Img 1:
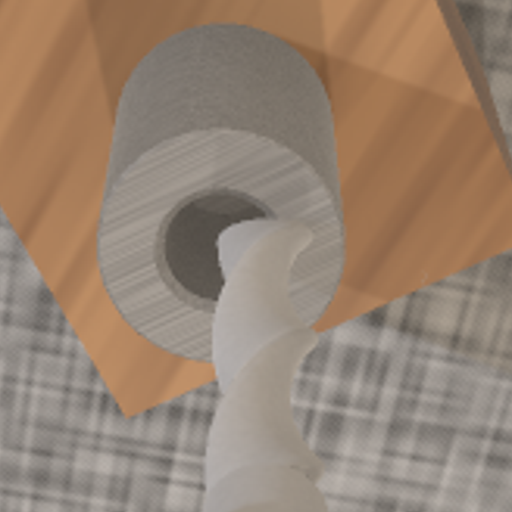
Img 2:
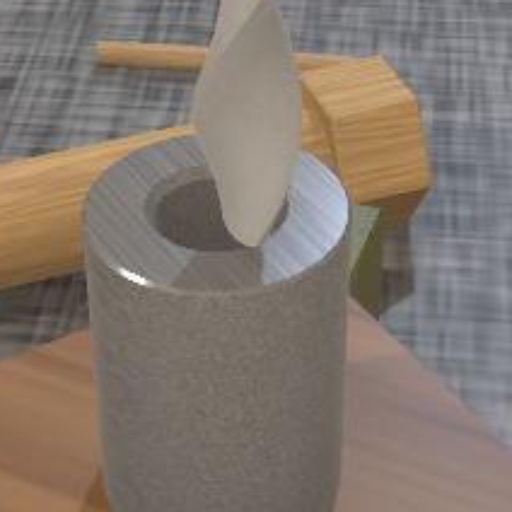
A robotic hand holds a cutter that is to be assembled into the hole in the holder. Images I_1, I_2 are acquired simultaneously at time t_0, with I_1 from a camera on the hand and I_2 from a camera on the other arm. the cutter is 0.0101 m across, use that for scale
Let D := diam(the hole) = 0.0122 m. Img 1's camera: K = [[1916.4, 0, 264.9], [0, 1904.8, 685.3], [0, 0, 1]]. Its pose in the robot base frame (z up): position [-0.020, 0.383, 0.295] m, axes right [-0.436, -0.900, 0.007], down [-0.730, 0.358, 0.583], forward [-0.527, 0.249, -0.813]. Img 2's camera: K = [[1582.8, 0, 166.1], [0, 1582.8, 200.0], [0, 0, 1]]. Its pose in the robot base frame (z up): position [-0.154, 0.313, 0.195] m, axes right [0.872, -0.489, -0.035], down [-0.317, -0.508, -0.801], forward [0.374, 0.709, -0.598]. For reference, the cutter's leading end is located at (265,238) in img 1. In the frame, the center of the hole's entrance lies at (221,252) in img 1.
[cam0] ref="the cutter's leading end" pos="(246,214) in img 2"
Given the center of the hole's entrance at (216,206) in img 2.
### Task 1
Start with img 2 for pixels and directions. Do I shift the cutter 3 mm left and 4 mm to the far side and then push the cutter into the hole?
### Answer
Yes. It's already straight, so go ahead.
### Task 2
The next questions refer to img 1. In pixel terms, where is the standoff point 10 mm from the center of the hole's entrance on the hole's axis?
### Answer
(220,290)
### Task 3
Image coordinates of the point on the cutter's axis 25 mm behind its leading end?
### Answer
(265,340)
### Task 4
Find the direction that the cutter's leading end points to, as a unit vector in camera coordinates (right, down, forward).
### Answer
[0.00, -0.58, 0.82]
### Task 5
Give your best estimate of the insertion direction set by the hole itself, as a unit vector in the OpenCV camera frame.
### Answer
[-0.01, -0.58, 0.81]
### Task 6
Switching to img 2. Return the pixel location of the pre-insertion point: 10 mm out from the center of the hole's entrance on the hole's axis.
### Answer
(214,121)
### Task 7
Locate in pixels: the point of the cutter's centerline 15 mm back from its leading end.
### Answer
(246,80)
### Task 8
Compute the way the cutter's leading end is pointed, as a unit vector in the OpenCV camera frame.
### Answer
[0.03, 0.81, 0.59]
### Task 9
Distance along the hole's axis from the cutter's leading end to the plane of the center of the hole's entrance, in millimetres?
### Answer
2 mm
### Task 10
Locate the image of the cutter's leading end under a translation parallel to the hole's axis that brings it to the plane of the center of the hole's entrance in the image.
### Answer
(246,234)
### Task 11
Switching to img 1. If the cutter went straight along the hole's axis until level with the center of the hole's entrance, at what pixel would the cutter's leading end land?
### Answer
(265,230)
